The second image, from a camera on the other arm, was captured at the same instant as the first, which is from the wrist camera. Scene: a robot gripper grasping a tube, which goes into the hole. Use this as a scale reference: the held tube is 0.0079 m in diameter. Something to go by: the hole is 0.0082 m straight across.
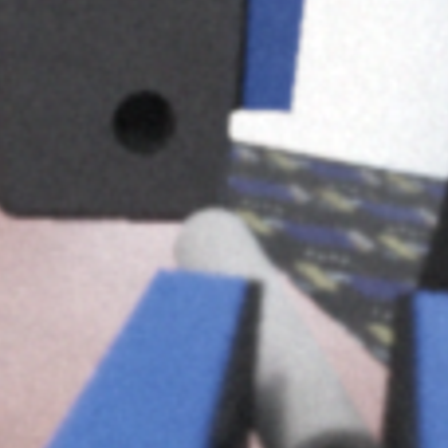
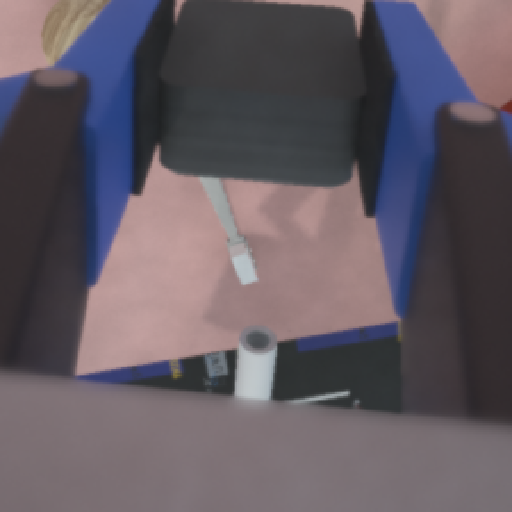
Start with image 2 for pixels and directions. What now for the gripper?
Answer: It's lined up and straight, so slide it straight in.

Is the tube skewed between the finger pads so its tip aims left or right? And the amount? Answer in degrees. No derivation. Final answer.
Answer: 15 deg left

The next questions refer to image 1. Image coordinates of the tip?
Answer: (213, 249)

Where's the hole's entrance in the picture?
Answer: (144, 123)

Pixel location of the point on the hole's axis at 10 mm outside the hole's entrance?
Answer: (154, 142)

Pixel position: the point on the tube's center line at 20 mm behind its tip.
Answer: (249, 318)

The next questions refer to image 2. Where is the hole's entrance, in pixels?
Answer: (279, 122)

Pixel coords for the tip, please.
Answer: (258, 339)

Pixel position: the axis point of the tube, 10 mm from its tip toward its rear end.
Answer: (254, 372)

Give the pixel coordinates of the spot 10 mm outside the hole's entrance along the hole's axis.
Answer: (274, 169)

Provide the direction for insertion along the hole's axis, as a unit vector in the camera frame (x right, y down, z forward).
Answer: [0.04, -0.87, -0.48]

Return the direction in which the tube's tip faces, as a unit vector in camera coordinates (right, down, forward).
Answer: [0.04, -0.87, -0.49]

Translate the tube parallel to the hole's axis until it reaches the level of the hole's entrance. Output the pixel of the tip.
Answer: (279, 122)

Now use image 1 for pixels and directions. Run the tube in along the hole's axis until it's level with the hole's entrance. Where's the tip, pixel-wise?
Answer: (144, 123)
